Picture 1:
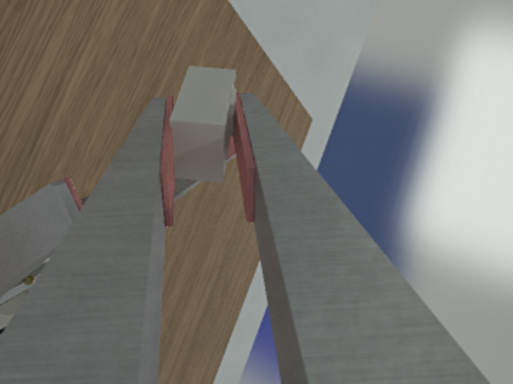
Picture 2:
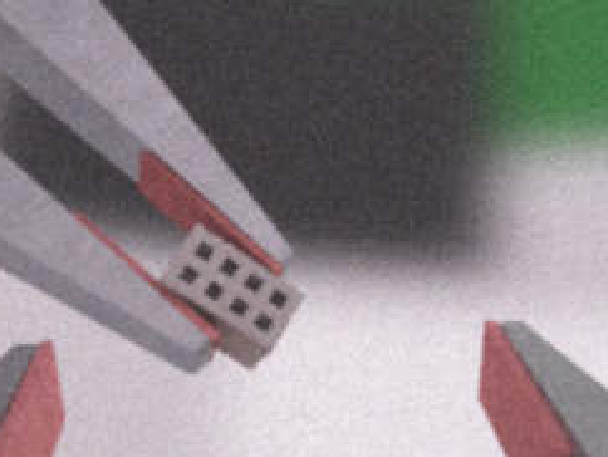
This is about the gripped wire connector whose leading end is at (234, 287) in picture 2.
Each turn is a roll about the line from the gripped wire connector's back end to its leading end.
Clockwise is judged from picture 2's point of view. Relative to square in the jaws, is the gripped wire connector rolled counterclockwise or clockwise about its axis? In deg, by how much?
counterclockwise, 11°
